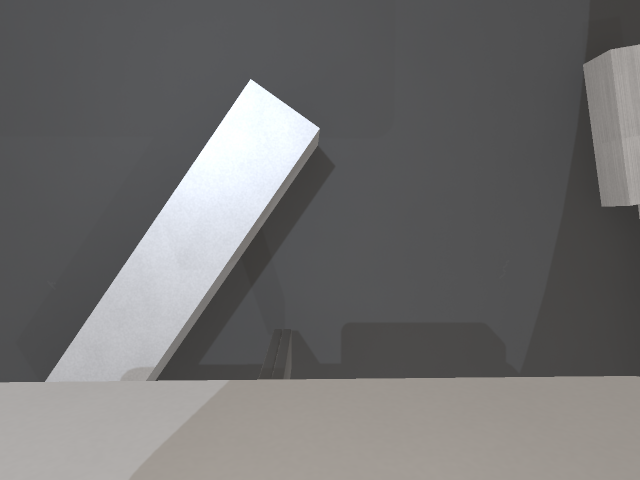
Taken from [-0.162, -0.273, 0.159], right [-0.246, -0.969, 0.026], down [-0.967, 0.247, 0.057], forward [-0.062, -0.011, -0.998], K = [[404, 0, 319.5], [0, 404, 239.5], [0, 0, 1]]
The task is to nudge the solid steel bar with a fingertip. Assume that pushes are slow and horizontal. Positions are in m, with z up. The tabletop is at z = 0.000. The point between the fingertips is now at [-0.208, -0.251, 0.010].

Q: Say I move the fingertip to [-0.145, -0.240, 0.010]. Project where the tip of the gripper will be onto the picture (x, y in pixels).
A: [210, 193]

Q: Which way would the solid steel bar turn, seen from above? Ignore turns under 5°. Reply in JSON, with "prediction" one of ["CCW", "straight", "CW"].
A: {"prediction": "CCW"}
